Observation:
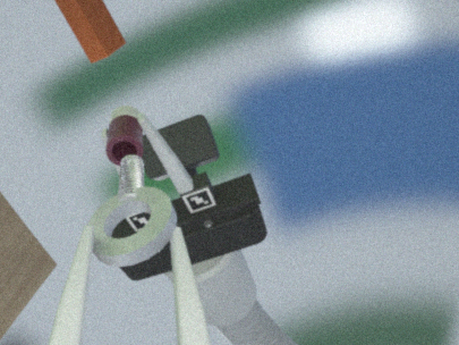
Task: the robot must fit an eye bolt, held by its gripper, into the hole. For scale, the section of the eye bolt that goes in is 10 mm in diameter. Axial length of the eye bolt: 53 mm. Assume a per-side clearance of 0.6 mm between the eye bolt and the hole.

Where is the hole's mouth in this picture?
(124, 151)

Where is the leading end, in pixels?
(132, 164)

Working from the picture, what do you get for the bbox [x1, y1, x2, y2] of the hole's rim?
[111, 141, 136, 162]

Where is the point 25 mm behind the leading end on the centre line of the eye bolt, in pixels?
(131, 202)

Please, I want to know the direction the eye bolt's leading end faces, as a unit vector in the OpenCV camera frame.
[0.00, -0.66, 0.75]

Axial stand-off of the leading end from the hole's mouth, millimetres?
10 mm

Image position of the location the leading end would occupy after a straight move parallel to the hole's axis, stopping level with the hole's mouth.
(132, 151)

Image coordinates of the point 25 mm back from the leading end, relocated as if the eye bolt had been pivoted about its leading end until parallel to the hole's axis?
(131, 202)

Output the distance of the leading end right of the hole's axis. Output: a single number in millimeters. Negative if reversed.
4

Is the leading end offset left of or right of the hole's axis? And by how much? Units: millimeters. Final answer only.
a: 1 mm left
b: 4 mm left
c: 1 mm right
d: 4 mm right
d

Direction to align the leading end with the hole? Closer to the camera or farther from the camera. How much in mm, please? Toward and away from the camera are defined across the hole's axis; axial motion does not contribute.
0 mm
